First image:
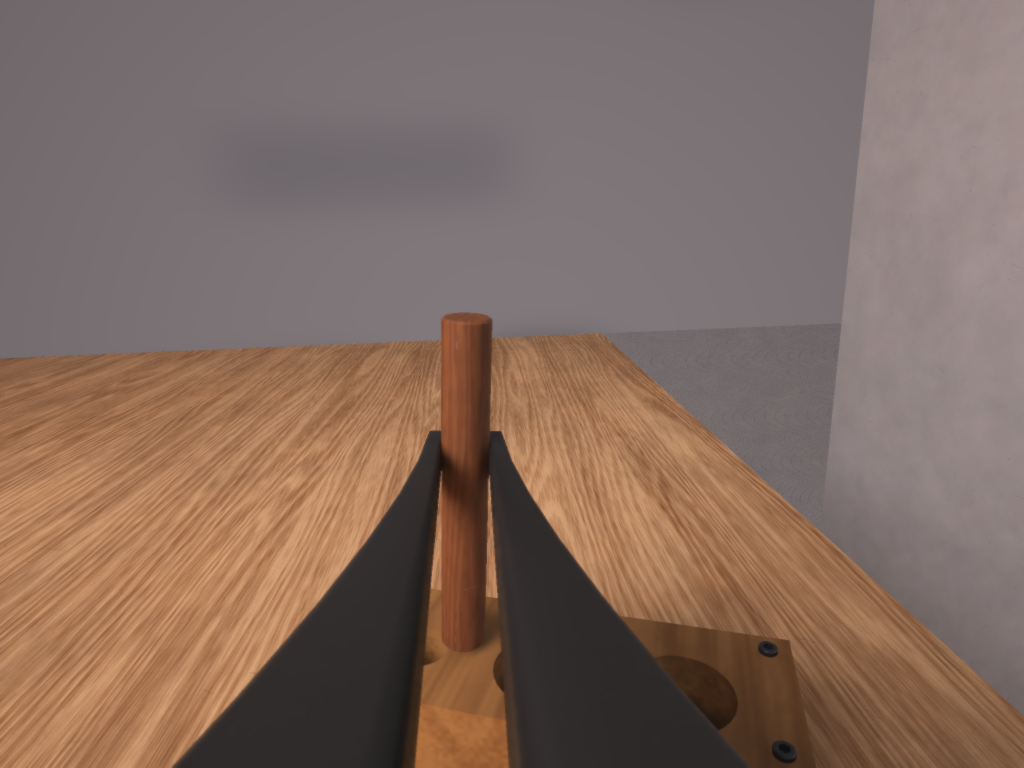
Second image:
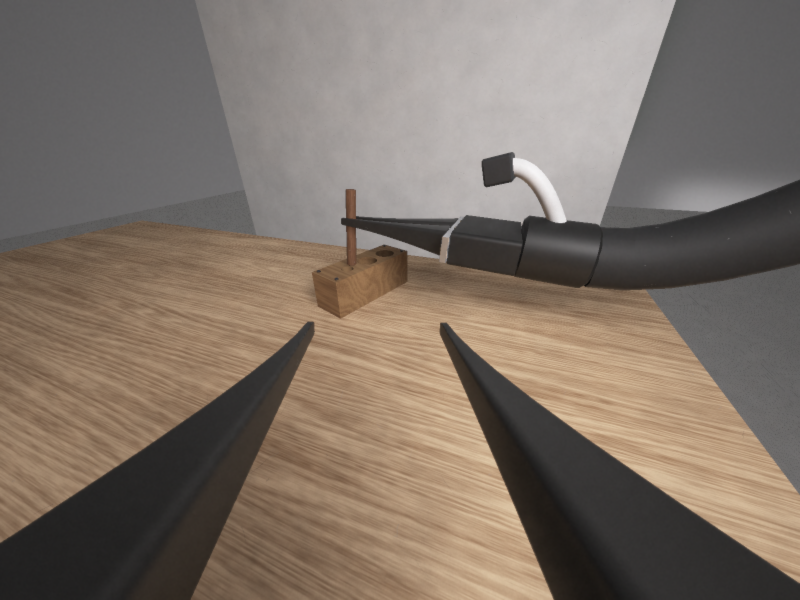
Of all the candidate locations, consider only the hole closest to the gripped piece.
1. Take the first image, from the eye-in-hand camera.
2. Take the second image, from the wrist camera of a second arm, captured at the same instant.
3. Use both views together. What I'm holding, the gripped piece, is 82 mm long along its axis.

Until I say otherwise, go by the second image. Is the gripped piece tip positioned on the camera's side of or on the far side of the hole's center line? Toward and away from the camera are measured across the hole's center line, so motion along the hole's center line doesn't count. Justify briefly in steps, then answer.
The second image: lower end at [351, 264], hole at [347, 268]
The first image: lower end at [463, 638], hole at [421, 646]
Let g be the gap along the axis, d the offset away from the second image's camera, and s the offset to the right in the second image
s ≈ 5.5 mm
In the second image it looks 5.1 mm out along the axis: 0.92 g + 0.4 d = 5.1
In the first image it looks 10.6 mm across the axis (right is positive): 0.92 d + 0.4 s = 10.6
Solving: g = 1.6 mm, d = 9.1 mm
Answer: Far side
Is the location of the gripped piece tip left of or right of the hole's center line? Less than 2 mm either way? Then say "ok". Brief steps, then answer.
Lower end at [351, 264], hole at [347, 268]
Gap along the axis ≈ 1.7 mm
Pushed straight in, it lands at [351, 265]
Its miss has a component of 4.8 px right
Scale that way ≈ 0.88 px/mm
Offset = 4.8 / 0.88 = 5.5 mm
Answer: Right
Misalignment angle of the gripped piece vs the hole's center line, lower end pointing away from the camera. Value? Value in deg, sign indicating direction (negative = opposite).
-1
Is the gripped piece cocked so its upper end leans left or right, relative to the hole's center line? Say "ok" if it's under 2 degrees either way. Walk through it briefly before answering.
Lower end at [351, 264]
50 mm back along its center line: [351, 220]
If it were straight, that would be at [347, 221]
The difference has a component of 3.7 px right
At about 0.93 px/mm, that's 3.7 / 0.93 = 4.0 mm
Its upper end leans asin(4.0 / 50) = 5° that way, so its lower end points left
Answer: Right
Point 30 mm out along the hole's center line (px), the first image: [412, 539]
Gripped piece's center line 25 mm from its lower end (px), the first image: [464, 551]
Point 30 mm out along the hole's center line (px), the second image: [344, 243]
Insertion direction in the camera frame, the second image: [0.01, 0.87, 0.50]
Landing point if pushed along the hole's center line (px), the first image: [463, 644]
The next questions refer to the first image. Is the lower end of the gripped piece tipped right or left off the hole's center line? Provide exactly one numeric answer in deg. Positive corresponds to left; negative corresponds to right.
3
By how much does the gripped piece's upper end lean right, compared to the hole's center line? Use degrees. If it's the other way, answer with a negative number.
3
